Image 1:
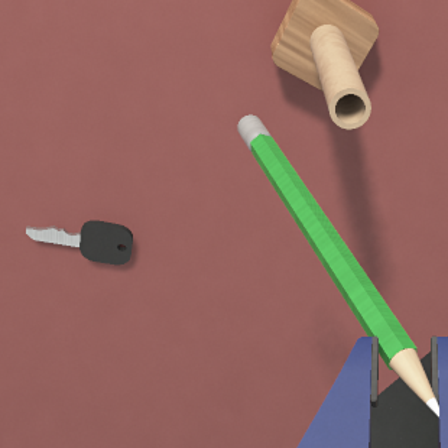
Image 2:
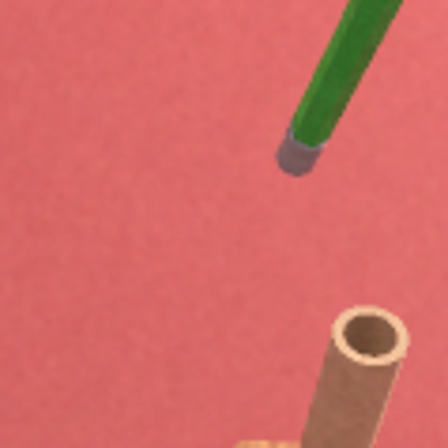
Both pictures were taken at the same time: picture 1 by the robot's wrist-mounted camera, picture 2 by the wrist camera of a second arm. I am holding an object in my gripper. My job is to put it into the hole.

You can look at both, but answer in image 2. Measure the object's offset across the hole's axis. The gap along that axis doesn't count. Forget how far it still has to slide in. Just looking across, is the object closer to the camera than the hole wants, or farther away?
farther away
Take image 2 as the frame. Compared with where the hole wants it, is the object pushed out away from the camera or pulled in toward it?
Pushed out
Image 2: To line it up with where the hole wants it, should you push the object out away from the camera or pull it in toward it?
Pull in
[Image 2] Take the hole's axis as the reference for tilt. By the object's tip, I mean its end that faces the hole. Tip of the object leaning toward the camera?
No
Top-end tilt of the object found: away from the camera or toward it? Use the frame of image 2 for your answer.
The top end is tilted 14° toward the camera.
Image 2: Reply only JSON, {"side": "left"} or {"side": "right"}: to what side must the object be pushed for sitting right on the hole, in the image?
{"side": "right"}
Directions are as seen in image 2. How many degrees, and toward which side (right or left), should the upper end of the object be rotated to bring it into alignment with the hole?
8° to the left
